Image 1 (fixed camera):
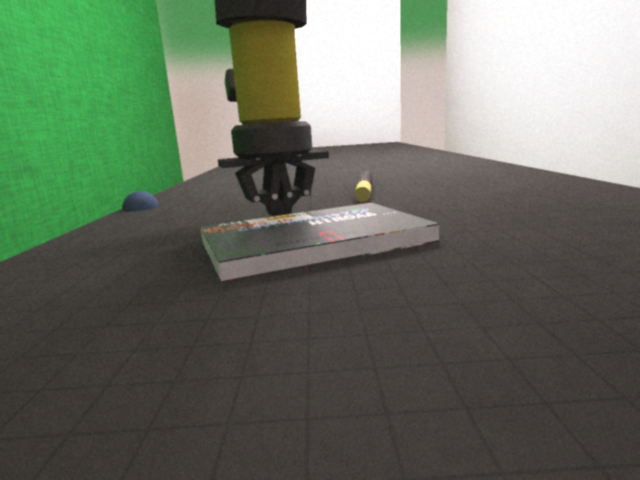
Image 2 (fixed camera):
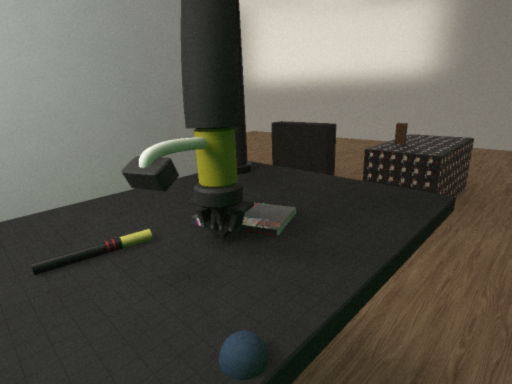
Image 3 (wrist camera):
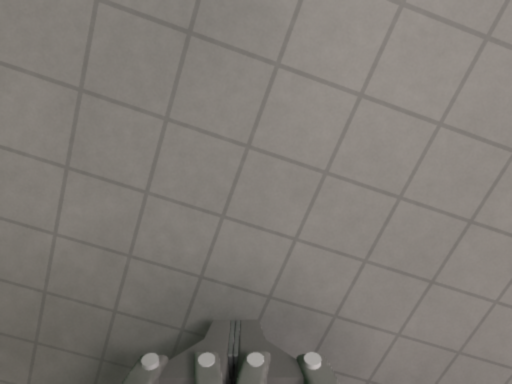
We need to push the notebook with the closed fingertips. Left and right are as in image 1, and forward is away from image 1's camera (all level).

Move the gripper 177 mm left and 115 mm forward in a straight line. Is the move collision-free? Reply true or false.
false
